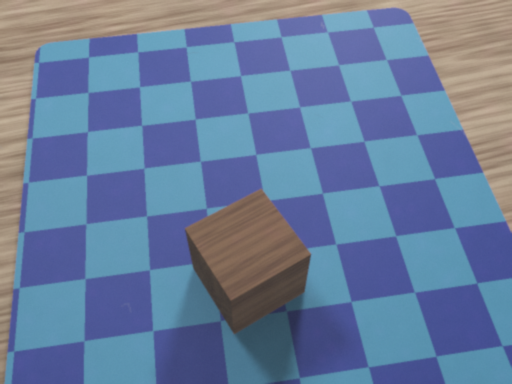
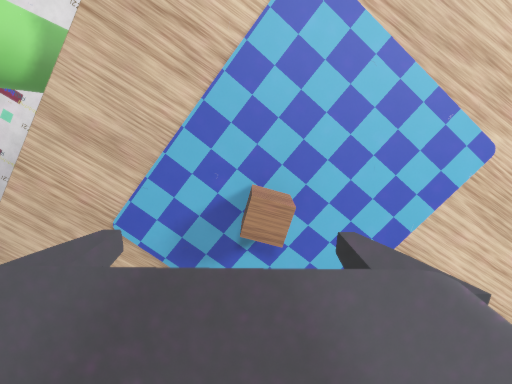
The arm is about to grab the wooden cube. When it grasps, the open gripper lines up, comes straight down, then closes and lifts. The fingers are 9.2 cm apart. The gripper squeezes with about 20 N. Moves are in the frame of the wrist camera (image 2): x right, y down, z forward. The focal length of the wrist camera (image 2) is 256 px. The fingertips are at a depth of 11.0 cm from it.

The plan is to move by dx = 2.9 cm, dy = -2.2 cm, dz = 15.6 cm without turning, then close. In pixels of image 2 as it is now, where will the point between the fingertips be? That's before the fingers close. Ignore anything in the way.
(272, 191)

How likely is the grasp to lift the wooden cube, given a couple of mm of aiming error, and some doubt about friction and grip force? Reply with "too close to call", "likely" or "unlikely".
unlikely
